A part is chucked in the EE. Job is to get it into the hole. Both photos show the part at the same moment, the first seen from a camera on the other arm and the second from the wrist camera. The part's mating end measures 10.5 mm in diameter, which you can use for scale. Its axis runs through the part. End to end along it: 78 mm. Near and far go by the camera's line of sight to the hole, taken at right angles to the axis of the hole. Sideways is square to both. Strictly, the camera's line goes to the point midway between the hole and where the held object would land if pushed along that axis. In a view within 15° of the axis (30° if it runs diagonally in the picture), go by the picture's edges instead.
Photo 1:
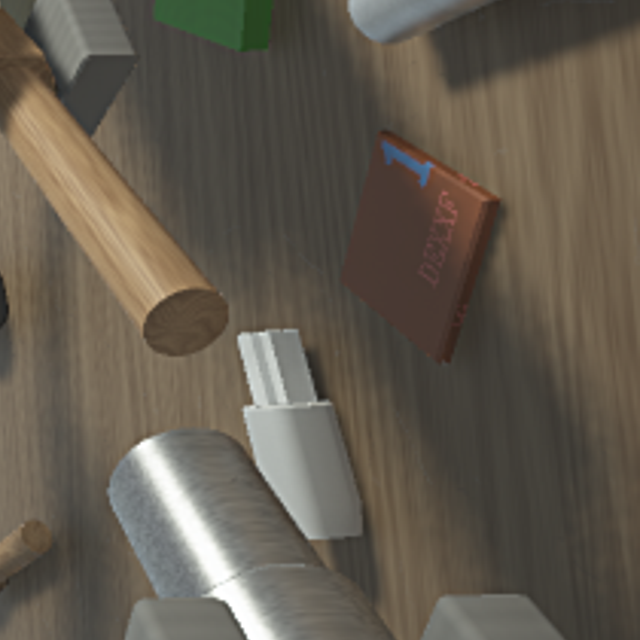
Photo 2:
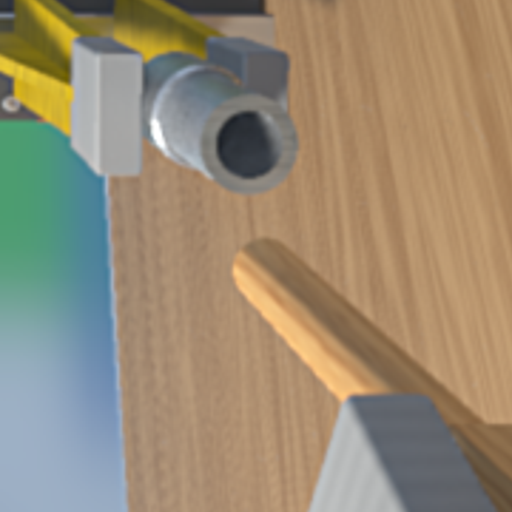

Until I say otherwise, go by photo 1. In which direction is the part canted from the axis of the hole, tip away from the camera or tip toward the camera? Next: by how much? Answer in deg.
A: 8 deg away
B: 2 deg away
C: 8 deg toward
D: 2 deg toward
B
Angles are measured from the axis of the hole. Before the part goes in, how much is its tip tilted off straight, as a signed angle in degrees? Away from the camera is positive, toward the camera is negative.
+2°
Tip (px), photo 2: x=264, y=269
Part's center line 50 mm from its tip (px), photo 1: x=30, y=117
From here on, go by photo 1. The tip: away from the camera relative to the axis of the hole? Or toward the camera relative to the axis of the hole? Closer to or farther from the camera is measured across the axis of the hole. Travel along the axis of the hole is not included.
Toward
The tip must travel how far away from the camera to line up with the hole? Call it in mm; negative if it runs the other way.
15
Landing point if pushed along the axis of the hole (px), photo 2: x=248, y=254
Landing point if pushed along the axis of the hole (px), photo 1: x=213, y=359
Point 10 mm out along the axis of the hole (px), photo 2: x=275, y=160
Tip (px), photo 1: x=185, y=322
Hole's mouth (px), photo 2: x=249, y=144
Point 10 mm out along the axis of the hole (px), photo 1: x=143, y=421
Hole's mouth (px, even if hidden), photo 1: x=179, y=481
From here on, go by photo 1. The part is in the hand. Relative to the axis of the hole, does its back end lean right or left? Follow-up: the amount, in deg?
Left, 1 deg
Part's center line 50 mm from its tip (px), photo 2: x=442, y=445
